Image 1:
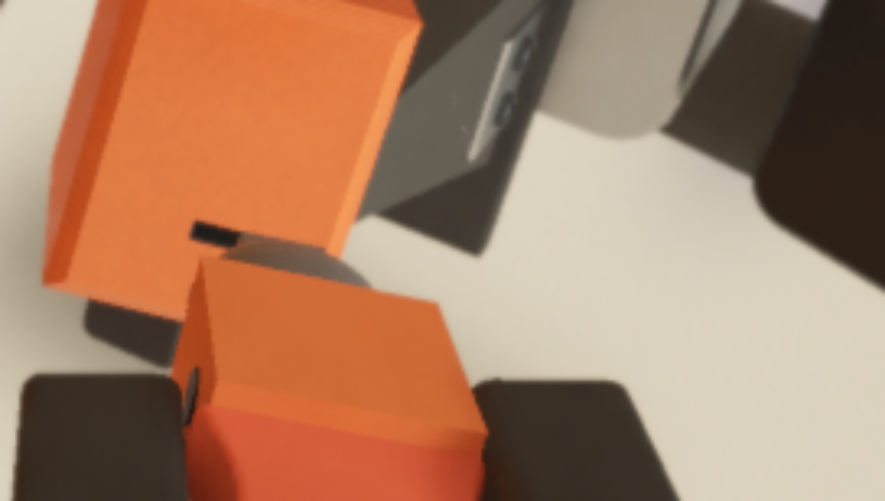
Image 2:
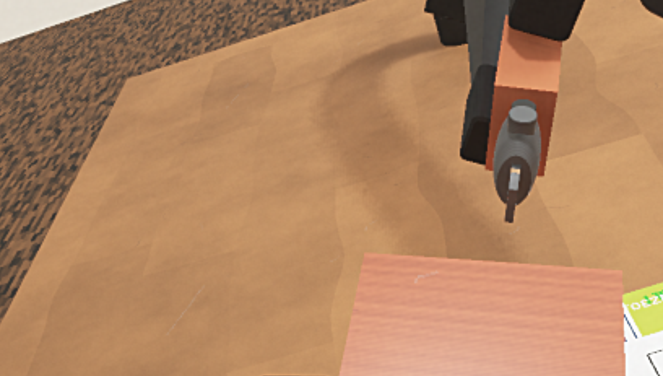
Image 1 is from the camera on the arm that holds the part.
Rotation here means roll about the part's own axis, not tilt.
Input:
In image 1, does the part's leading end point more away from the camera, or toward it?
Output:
away

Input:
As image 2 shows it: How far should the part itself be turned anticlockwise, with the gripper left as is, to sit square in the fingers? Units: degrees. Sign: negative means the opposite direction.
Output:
-12

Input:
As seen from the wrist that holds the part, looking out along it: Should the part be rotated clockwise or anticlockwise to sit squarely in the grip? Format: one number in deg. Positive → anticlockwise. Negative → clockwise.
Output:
12

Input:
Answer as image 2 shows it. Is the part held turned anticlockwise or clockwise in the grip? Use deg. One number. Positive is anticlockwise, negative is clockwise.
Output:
12
